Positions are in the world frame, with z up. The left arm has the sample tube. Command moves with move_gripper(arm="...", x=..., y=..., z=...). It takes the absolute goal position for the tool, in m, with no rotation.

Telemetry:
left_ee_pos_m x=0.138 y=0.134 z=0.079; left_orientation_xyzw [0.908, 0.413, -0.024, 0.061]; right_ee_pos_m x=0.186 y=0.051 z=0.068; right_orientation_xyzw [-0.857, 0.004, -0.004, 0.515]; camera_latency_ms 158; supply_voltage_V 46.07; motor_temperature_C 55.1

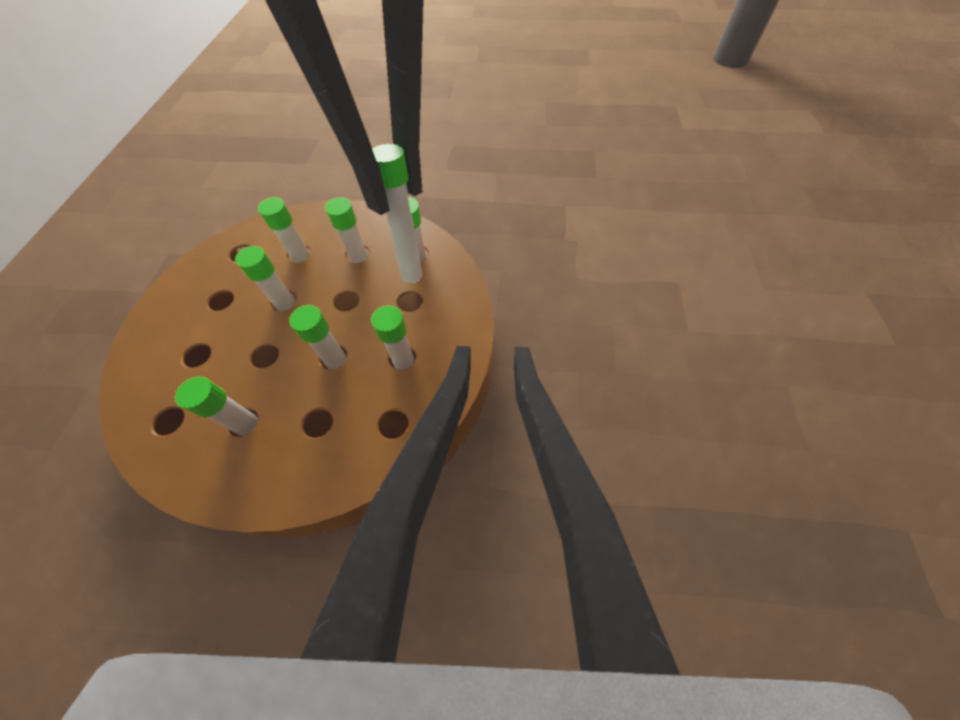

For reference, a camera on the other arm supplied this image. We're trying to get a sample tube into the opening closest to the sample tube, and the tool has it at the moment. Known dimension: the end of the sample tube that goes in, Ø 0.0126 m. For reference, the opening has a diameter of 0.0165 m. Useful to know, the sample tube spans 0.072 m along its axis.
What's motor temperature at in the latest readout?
55.1 C

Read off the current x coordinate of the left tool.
0.138 m

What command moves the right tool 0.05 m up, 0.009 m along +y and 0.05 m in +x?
move_gripper(arm="right", x=0.236, y=0.060, z=0.118)
